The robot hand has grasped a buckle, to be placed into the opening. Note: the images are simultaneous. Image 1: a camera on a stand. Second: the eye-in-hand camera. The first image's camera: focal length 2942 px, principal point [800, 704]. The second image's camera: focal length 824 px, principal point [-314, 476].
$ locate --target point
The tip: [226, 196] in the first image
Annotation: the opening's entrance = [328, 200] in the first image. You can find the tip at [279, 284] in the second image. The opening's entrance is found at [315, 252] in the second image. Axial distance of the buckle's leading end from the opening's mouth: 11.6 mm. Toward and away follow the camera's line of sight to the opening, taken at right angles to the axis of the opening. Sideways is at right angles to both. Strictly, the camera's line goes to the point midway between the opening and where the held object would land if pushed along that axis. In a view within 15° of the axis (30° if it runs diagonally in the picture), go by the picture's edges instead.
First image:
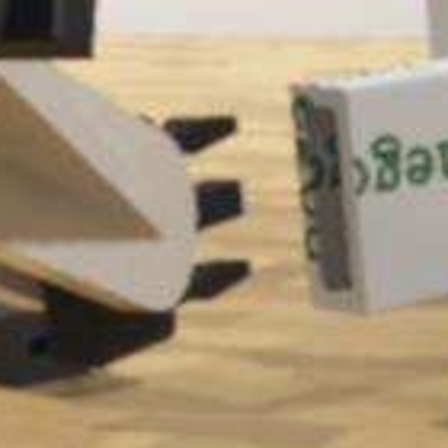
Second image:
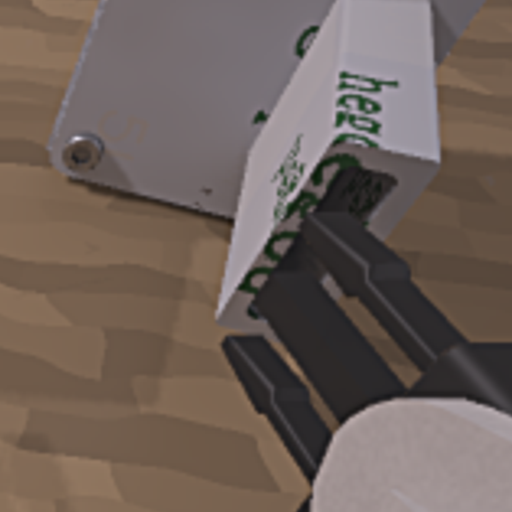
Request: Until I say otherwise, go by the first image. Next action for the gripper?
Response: Swing the buckle's rear end 3.8° toward the top of the picture and 28.8° away from the viewer, pivoting on its tip. Move the buckle 2.6 mm toward the bottom of the picture and 3.7 mm toward the viewer. Then guide it straight in.
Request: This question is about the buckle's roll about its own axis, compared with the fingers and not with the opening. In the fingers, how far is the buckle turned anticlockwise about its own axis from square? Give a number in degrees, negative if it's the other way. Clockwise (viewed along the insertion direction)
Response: 0.0
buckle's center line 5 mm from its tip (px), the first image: [208, 203]
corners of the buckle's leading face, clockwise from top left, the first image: [201, 116], [237, 115], [251, 276], [215, 276]
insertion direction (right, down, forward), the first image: [0.67, -0.27, 0.69]
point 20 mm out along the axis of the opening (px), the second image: [305, 352]
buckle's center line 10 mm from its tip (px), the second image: [323, 342]
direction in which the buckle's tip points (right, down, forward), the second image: [-0.02, -0.77, 0.64]
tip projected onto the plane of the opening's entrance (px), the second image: [286, 230]
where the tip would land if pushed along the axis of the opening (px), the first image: [304, 182]
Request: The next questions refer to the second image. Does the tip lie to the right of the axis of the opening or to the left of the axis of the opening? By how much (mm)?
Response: 3.1 mm left
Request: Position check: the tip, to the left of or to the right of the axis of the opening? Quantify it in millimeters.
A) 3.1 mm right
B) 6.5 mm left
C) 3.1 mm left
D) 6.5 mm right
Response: C
